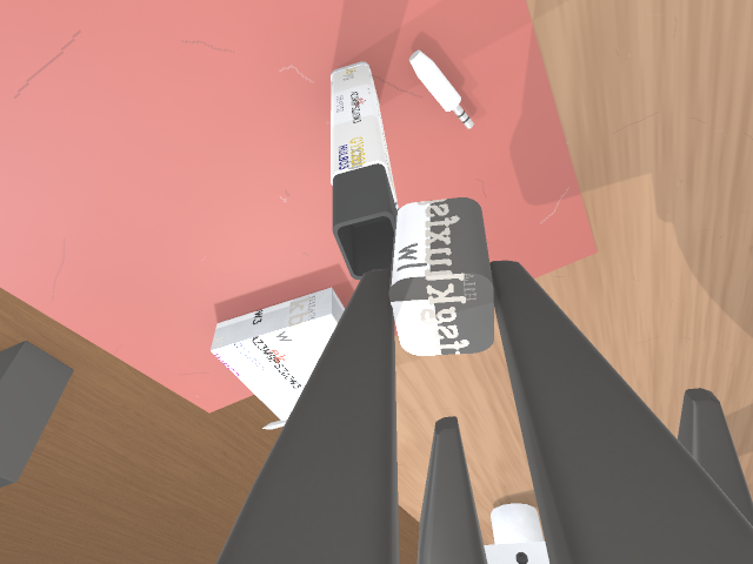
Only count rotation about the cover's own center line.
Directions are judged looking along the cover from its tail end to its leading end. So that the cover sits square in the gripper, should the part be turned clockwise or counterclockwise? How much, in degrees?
4.2° clockwise
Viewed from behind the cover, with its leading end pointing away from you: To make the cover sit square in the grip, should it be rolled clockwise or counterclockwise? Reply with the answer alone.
Clockwise
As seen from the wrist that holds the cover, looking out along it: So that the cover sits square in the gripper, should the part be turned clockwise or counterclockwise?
Clockwise
